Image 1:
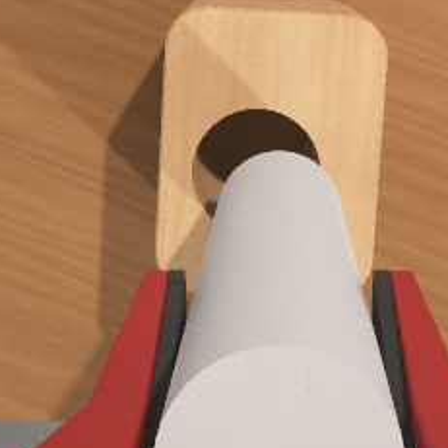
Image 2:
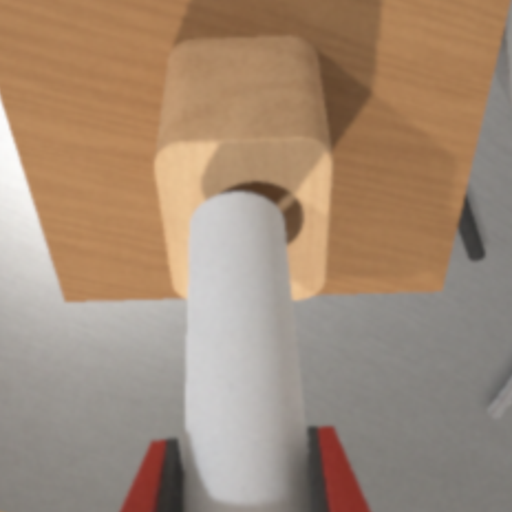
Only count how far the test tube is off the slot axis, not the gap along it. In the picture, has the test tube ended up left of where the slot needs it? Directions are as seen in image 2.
Yes

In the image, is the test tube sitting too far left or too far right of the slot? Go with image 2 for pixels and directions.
Left

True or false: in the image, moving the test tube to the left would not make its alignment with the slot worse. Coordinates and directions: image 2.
False

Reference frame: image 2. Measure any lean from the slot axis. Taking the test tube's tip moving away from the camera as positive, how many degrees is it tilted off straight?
-2°

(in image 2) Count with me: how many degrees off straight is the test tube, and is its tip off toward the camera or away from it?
2 degrees, toward the camera.

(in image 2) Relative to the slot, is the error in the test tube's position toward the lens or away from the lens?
Toward the lens

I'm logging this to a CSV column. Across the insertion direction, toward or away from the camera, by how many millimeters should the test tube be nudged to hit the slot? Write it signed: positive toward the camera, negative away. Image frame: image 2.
-5

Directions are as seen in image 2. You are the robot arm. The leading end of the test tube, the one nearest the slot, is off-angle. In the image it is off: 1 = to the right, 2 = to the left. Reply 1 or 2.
2

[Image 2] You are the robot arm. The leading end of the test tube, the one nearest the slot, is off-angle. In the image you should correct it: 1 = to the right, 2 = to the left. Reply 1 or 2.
1
